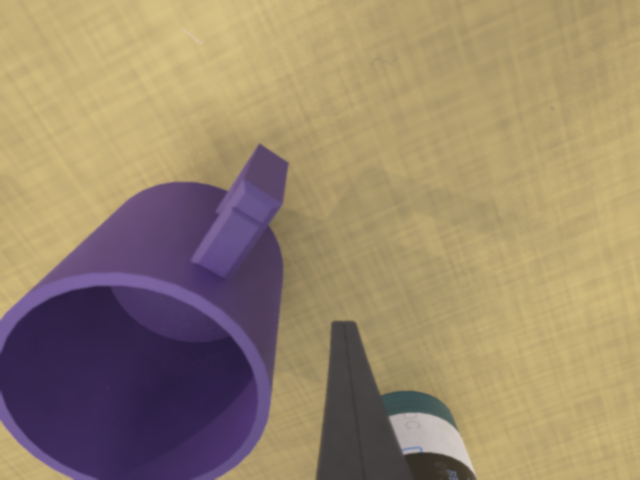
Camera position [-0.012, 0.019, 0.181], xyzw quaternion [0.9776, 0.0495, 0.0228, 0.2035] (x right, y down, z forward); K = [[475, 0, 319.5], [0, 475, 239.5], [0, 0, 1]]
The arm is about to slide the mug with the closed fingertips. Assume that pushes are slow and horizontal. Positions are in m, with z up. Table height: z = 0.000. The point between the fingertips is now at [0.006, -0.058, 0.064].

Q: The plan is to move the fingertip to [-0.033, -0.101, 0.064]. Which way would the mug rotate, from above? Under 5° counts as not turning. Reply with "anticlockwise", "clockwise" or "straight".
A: clockwise

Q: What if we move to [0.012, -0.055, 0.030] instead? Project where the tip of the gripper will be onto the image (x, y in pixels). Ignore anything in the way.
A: [354, 267]

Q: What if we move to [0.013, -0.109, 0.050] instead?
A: [341, 424]

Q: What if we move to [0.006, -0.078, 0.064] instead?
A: [334, 380]

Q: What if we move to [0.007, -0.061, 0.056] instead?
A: [344, 321]

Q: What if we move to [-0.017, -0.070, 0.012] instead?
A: [275, 272]

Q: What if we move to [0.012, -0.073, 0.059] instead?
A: [356, 360]

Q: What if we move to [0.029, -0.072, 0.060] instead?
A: [409, 363]
